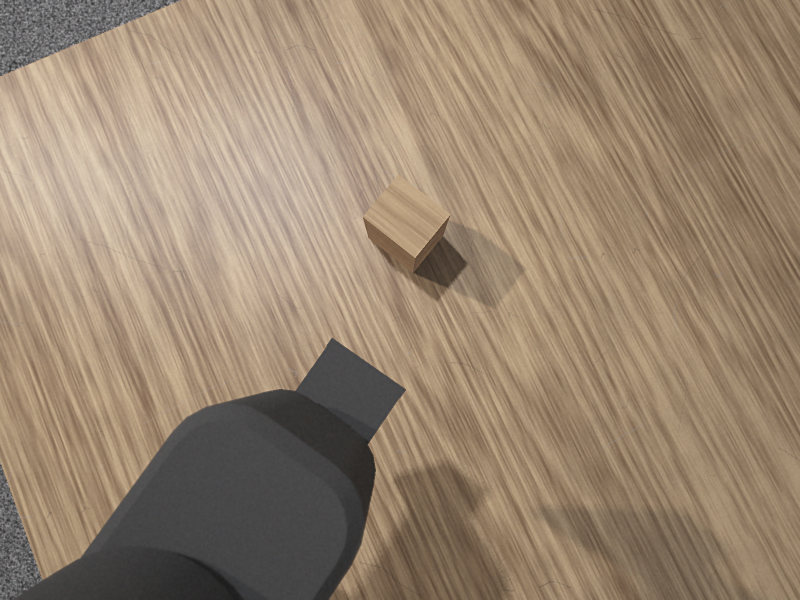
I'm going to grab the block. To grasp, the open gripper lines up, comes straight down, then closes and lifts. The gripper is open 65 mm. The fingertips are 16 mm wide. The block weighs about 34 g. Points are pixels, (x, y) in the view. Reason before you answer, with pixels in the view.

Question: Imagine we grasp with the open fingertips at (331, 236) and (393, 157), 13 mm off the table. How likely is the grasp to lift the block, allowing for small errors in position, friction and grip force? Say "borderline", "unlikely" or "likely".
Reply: Way in: clear.
Between the pads: nothing. They close 8 mm to the side of it.
Answer: unlikely
